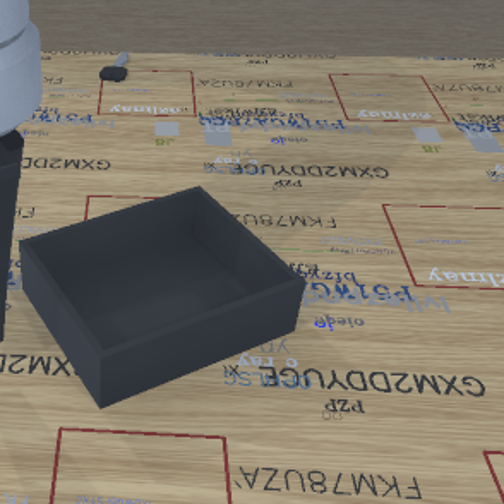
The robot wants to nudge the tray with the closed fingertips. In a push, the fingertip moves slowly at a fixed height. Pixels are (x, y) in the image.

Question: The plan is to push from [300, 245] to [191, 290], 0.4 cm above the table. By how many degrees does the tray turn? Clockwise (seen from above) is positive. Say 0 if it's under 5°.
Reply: 0

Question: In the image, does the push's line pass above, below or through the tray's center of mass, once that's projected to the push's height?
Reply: Through it

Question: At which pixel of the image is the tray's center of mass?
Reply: [154, 293]

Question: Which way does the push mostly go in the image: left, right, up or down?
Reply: left
